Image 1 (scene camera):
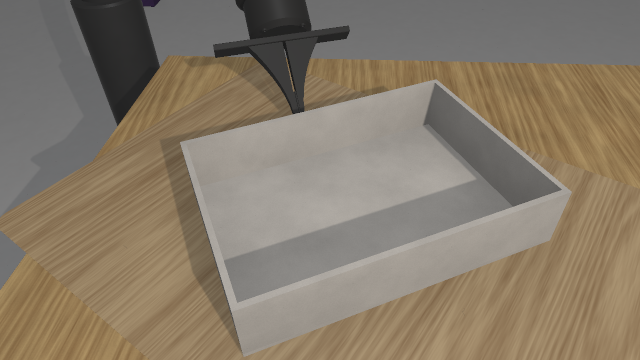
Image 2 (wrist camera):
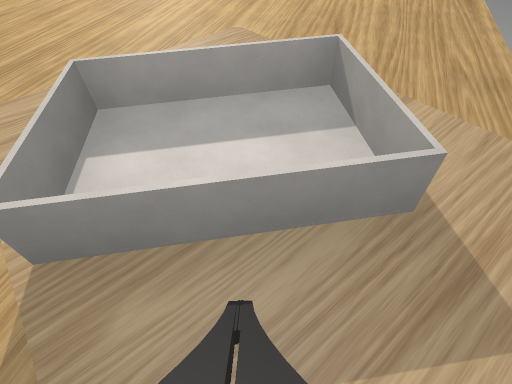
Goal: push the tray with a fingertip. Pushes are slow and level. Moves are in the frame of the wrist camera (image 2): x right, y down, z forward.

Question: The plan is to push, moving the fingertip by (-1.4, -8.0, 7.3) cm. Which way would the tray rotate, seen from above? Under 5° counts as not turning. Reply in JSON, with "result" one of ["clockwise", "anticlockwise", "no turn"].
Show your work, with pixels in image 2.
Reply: The push goes from (240, 306) to (225, 146).
In image 2, it goes mostly up.
The center of mass is at (220, 135).
The push's line passes through the center of mass.
Pushing up, through the center of mass, slides it with almost no turn.
Answer: {"result": "no turn"}
